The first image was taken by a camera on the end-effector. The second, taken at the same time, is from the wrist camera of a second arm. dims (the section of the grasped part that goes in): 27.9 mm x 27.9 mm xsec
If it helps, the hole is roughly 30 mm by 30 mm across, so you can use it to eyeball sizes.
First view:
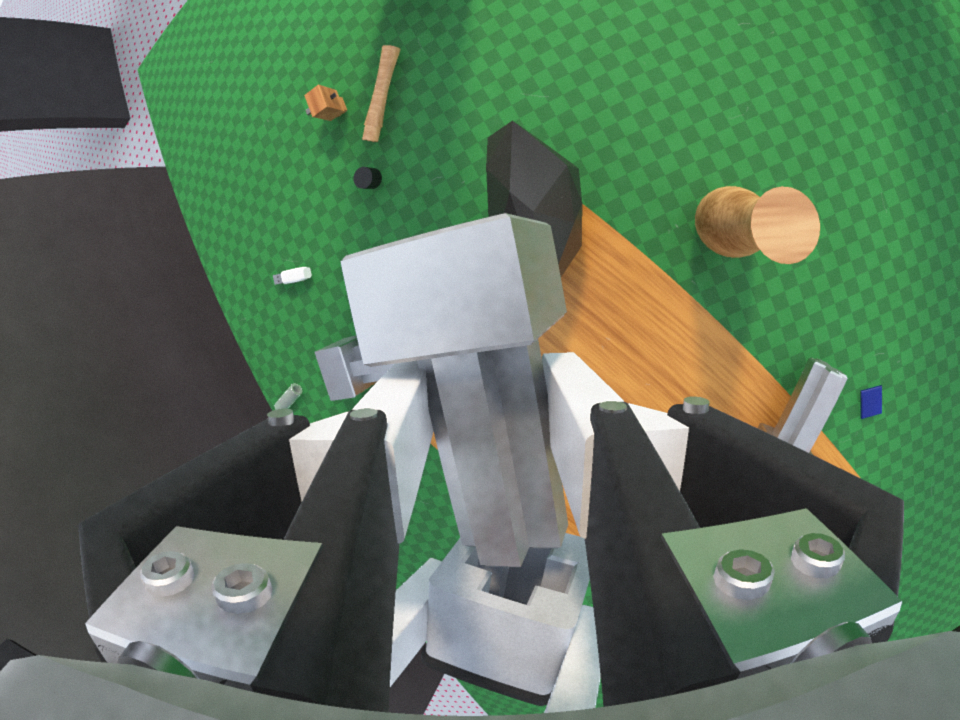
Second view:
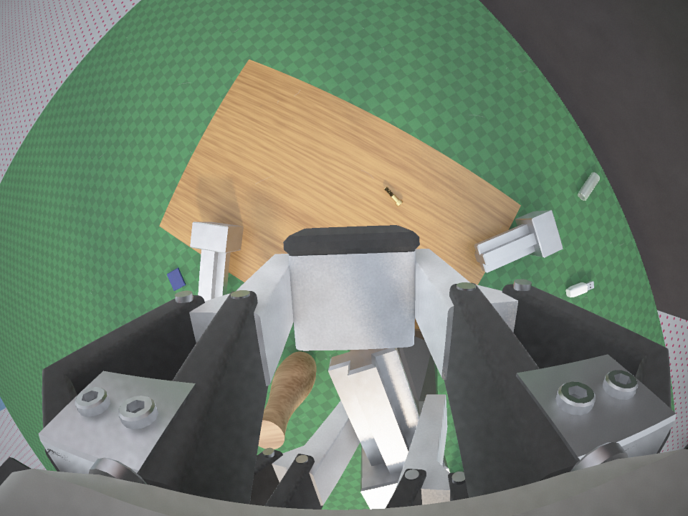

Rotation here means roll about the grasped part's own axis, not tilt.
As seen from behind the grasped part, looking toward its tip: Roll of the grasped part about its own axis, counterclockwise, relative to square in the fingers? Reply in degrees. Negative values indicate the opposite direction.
-20
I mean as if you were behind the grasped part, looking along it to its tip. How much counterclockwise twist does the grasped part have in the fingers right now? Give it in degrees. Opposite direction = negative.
-20
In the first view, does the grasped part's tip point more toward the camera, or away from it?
Away
